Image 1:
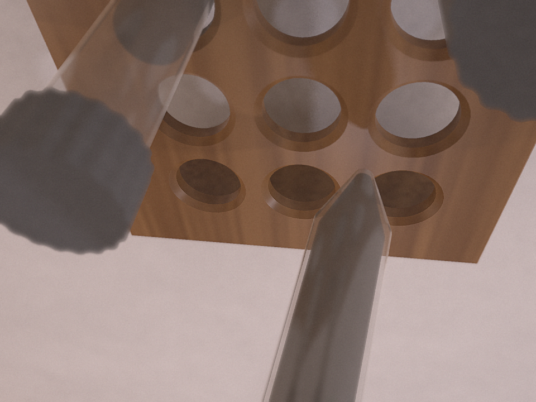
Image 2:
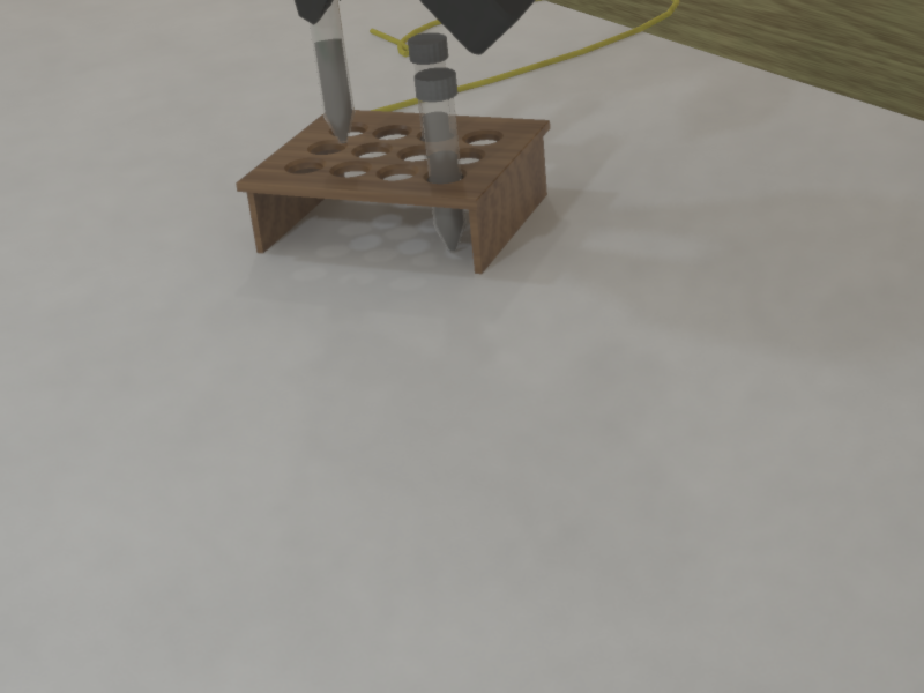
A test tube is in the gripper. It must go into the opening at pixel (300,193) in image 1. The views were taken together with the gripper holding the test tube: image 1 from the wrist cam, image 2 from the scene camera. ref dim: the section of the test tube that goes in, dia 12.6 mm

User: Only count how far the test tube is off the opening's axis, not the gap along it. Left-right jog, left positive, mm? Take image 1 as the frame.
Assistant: 11.6 mm

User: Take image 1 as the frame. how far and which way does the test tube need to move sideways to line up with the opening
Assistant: 11.6 mm left

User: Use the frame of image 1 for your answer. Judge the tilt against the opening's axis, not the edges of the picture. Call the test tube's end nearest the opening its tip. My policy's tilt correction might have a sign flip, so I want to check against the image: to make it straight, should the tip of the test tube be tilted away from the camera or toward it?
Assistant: The tip should be tilted away from the camera.

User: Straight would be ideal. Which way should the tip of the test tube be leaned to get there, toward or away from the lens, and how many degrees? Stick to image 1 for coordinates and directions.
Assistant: Away from the lens, 6°

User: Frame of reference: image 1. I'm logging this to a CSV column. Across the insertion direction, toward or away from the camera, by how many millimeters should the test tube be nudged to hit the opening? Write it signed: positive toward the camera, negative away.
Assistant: -14.2

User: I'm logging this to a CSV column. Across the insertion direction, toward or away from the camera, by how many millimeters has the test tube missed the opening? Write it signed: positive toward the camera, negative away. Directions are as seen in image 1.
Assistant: 14.2

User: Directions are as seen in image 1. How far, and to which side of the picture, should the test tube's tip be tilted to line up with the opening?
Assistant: 9° to the left

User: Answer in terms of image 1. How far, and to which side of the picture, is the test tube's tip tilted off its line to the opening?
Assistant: 9° to the right

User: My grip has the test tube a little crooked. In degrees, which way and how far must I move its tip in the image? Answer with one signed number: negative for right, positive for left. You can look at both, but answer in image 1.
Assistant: 9°
